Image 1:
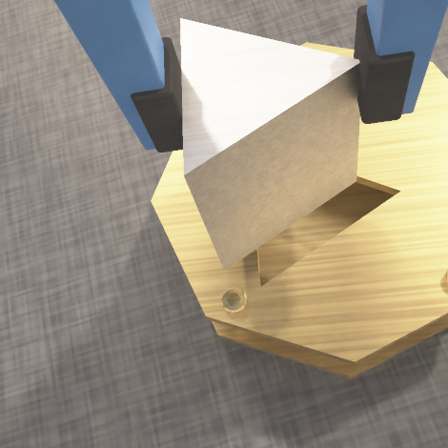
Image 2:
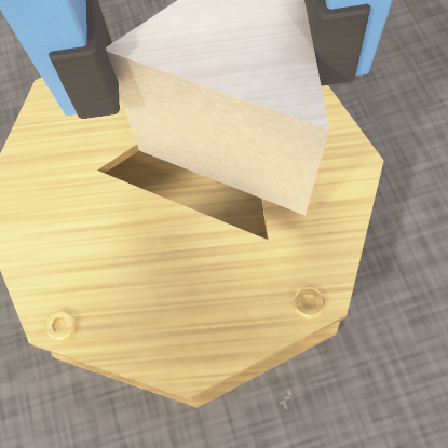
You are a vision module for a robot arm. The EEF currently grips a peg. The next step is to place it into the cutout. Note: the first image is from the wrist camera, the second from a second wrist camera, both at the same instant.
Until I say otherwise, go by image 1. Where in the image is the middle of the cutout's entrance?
(301, 202)
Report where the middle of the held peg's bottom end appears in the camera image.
(264, 193)
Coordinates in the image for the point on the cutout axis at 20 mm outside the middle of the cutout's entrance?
(299, 165)
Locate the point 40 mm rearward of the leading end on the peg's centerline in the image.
(243, 95)
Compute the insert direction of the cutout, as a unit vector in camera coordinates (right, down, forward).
[0.15, 0.43, 0.89]
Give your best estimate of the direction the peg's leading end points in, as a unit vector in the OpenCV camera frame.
[0.16, 0.48, 0.86]
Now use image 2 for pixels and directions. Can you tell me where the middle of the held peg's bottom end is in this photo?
(239, 138)
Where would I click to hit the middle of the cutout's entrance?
(202, 158)
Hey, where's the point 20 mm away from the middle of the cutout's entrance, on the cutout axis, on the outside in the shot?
(195, 118)
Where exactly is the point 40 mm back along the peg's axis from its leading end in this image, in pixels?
(238, 45)
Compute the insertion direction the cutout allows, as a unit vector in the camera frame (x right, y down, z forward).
[0.14, 0.39, 0.91]
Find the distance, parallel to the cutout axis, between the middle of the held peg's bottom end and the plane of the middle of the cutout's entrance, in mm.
7.9 mm
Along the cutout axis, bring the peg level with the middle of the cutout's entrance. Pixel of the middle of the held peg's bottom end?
(240, 153)
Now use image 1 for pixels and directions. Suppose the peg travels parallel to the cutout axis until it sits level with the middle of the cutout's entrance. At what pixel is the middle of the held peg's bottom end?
(267, 207)
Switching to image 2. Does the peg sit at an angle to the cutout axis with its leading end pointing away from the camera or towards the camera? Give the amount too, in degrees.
Away, 3°
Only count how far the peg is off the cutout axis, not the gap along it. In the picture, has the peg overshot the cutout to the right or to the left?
It has overshot to the right.
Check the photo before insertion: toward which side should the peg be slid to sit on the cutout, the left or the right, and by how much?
The left, 9.8 mm
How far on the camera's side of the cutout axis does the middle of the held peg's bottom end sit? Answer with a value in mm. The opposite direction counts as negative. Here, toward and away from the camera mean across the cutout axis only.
-0.1
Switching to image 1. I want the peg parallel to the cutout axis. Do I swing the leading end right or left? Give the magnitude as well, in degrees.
Left, 1°
